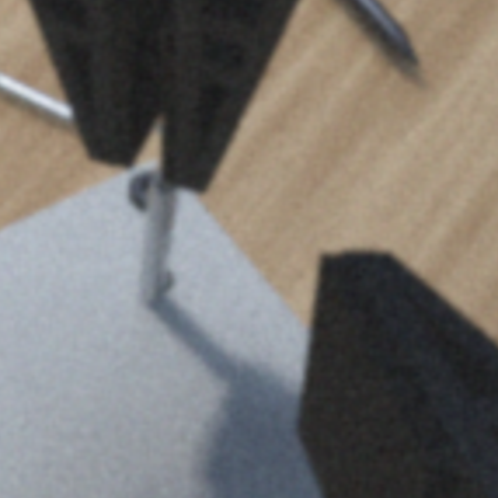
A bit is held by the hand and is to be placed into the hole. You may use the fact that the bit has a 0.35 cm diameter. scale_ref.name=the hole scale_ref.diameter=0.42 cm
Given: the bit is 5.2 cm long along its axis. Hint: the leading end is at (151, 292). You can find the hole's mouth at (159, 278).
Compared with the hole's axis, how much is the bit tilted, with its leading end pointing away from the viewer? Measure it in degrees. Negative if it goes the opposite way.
-1
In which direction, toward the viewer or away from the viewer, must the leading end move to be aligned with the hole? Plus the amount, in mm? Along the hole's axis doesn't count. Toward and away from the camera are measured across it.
Away, 3 mm
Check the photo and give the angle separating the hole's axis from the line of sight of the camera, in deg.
34°
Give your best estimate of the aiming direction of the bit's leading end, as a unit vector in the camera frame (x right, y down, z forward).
[0.05, 0.67, 0.74]
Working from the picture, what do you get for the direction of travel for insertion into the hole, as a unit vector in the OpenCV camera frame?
[0.02, 0.65, 0.76]
